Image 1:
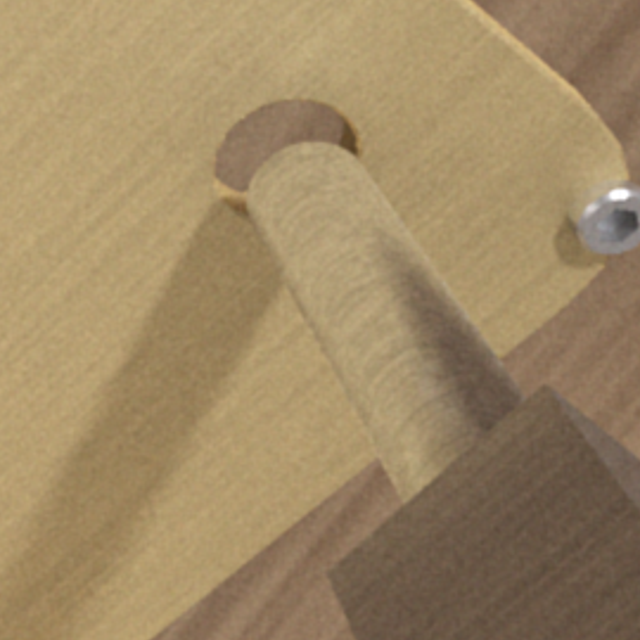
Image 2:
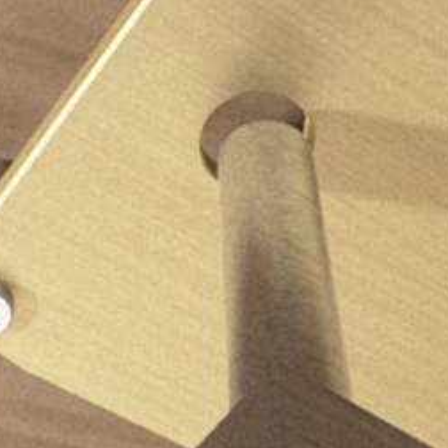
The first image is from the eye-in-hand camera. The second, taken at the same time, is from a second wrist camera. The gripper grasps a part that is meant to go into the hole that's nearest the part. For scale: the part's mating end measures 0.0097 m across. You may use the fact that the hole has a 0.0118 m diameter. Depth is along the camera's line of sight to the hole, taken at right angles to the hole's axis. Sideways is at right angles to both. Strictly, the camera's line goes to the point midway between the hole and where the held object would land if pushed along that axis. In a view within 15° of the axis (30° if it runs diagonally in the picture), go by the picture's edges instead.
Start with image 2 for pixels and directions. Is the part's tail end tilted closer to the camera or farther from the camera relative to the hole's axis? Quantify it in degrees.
0 deg

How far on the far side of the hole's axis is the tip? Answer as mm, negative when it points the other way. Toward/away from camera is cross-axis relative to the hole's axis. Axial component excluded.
-0.2

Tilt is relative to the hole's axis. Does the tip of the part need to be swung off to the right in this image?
No.

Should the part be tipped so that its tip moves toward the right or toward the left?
Its tip should move toward the left.

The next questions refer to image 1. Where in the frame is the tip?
(307, 196)

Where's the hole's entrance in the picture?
(287, 163)

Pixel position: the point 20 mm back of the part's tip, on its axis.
(393, 334)

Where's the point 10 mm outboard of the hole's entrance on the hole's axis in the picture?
(326, 234)

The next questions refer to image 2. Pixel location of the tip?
(265, 161)

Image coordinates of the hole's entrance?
(257, 142)

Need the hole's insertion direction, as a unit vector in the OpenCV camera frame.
[-0.12, -0.39, 0.91]

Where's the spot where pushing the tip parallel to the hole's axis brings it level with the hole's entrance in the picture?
(258, 139)

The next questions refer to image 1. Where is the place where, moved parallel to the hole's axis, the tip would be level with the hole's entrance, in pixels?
(290, 164)
